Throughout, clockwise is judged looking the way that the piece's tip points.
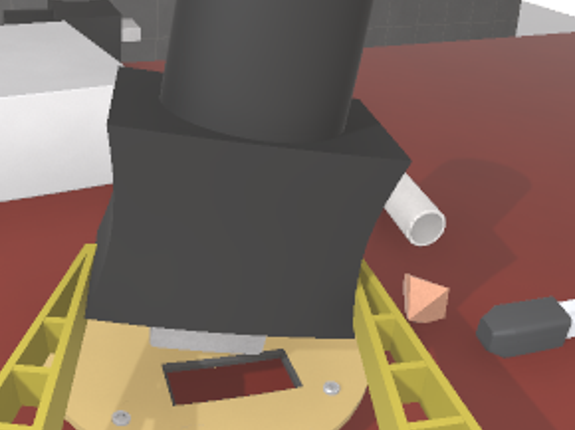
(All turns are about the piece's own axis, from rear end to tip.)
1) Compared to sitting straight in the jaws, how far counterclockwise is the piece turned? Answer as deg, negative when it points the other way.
4.8
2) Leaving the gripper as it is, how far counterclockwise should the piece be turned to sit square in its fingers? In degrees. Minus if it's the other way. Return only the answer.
-4.8
